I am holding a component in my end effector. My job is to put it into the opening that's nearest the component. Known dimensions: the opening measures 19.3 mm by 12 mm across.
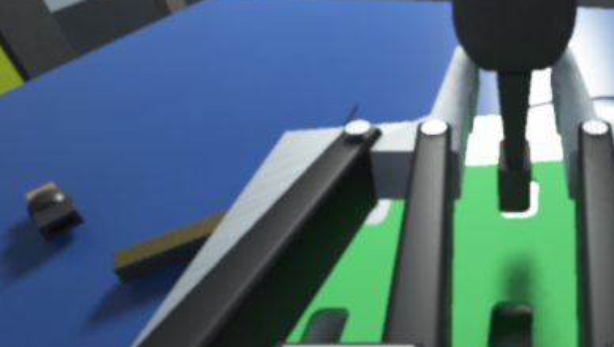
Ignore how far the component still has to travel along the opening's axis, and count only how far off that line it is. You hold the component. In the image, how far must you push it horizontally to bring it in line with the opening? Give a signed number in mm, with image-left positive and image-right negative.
-1.6 mm
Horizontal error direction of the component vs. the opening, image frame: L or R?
L
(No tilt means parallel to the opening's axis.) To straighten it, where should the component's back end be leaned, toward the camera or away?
It should be leaned toward the camera.
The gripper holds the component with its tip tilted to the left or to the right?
The tip is tilted to the left.
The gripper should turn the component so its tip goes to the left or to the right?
So the tip goes to the right.
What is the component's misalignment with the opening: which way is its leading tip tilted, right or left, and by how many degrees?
Left, 8 degrees
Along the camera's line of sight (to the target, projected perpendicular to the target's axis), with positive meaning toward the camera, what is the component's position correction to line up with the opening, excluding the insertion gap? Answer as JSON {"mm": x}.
{"mm": -13.0}
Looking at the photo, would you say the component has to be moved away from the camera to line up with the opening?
Yes
